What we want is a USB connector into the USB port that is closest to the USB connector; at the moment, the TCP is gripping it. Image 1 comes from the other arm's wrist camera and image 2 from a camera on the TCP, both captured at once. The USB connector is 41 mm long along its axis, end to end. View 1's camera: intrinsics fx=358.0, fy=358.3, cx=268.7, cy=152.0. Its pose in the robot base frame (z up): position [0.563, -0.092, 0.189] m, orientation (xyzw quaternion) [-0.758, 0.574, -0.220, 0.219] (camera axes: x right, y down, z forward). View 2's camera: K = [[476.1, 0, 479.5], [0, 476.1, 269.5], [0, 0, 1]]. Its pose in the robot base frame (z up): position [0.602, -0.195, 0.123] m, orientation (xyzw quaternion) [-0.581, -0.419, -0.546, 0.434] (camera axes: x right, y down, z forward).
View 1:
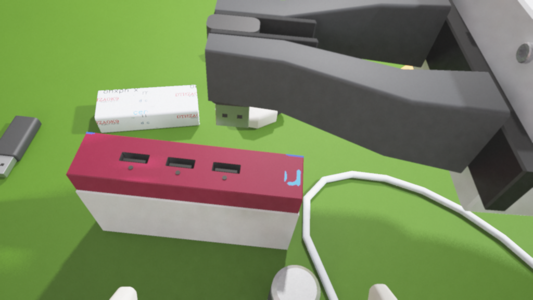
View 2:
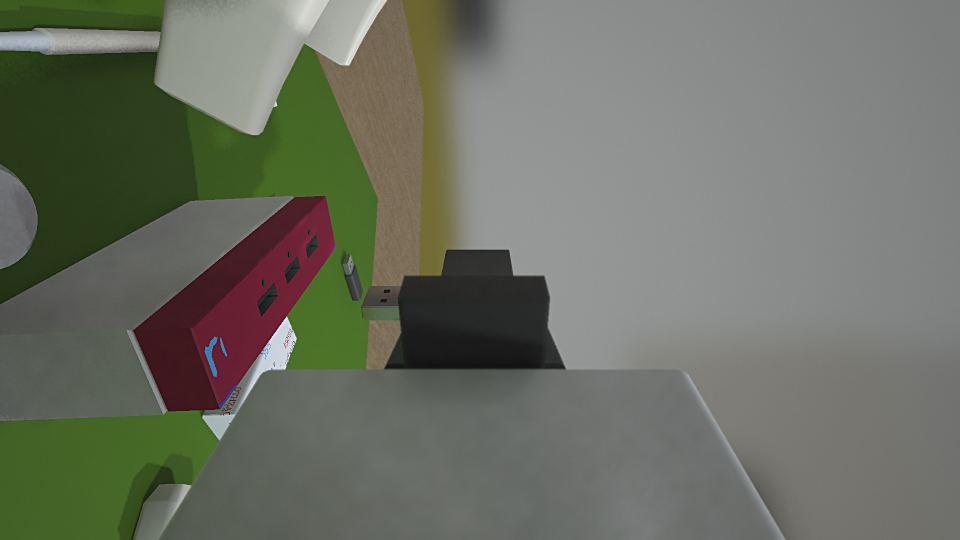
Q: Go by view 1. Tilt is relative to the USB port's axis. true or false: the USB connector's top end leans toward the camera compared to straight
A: false

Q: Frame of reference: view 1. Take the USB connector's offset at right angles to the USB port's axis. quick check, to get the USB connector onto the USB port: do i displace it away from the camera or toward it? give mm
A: toward the camera, 0.8 mm
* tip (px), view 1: (232, 122)
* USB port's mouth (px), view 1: (226, 167)
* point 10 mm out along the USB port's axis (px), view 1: (226, 154)
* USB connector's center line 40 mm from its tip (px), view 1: (233, 26)
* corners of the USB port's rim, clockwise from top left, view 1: (213, 161), (241, 164), (239, 174), (211, 170)
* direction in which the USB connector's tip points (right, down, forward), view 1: [-0.08, 0.63, 0.78]
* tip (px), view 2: (366, 302)
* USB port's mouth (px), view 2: (268, 299)
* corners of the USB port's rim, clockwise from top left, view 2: (274, 282), (278, 296), (261, 317), (256, 302)
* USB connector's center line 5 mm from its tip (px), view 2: (383, 302)
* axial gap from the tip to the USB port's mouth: 29.3 mm
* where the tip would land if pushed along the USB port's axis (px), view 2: (265, 307)
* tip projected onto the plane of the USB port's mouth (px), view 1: (232, 166)

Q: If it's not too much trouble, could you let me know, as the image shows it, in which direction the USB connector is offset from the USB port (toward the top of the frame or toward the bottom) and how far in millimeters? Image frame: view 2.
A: Toward the bottom of the frame, 2.3 mm
